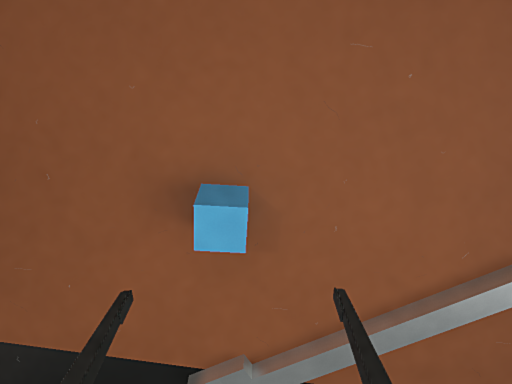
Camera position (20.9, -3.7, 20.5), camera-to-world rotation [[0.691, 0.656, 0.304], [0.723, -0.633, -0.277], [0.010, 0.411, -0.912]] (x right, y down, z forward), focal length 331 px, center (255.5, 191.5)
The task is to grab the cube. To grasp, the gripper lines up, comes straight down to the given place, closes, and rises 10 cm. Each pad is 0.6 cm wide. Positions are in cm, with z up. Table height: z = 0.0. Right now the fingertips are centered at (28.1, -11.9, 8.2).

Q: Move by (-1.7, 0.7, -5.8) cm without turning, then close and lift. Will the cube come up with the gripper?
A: Yes
